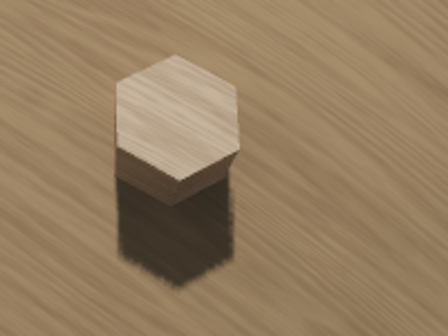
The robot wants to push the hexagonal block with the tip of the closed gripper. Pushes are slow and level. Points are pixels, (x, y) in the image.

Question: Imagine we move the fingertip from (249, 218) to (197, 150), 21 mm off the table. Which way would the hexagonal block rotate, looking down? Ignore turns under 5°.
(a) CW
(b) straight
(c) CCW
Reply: b

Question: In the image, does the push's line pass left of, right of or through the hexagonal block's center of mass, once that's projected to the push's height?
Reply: Through it

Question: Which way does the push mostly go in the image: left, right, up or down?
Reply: up
